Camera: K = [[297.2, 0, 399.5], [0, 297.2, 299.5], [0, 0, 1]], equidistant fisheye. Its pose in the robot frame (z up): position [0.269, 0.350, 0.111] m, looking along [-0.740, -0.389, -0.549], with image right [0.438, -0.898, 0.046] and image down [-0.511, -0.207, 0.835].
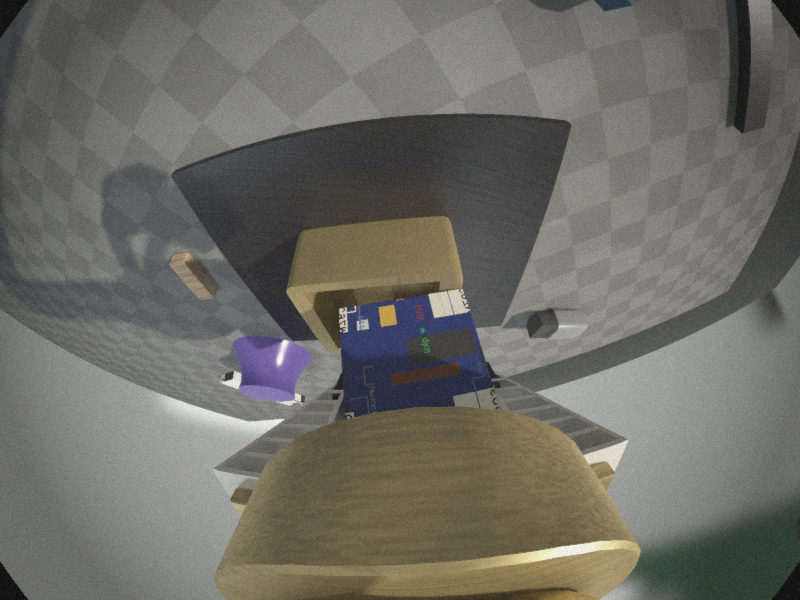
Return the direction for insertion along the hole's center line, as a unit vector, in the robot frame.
[0.00, 0.00, -1.00]

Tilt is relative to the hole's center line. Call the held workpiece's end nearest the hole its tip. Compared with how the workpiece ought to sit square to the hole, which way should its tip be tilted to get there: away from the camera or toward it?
Toward it

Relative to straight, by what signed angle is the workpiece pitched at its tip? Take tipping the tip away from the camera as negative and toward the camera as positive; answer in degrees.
-3°
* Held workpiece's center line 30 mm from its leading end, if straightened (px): (408, 387)
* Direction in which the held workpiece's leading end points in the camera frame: [-0.14, -0.79, 0.59]

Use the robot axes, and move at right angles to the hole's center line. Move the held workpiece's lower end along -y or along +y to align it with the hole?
+y

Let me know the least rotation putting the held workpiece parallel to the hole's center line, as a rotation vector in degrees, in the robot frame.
[-4, -5, 0]
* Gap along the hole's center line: 4.1 mm
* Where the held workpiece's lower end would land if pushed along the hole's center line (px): (404, 322)

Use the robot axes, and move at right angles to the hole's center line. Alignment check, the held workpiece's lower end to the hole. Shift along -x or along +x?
-x

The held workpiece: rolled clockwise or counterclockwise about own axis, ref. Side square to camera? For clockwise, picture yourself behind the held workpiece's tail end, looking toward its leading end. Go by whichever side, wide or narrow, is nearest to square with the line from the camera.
Clockwise
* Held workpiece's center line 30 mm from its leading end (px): (414, 385)
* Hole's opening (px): (379, 321)
